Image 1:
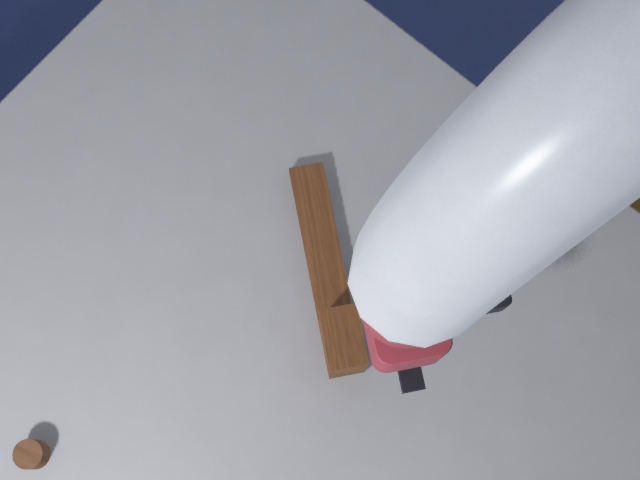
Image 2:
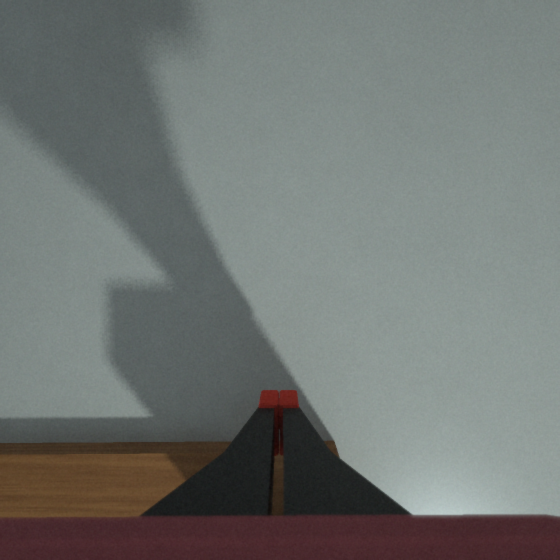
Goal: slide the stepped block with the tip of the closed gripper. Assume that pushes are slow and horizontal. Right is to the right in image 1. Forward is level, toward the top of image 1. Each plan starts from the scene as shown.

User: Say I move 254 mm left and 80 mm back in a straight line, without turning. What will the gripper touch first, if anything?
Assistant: The stepped block

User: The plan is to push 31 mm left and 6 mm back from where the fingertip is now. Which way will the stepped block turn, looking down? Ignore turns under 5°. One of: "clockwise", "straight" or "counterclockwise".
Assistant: clockwise

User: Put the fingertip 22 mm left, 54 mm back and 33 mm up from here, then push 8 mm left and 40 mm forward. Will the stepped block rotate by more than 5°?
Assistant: No.

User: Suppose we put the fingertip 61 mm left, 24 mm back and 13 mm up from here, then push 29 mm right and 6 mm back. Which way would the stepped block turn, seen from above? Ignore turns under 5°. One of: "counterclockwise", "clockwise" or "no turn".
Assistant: counterclockwise

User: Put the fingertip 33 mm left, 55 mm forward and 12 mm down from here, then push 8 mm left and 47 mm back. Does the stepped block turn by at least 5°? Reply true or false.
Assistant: false

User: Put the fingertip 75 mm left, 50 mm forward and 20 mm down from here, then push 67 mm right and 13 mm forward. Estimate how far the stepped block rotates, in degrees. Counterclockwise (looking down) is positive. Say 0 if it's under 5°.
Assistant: -46
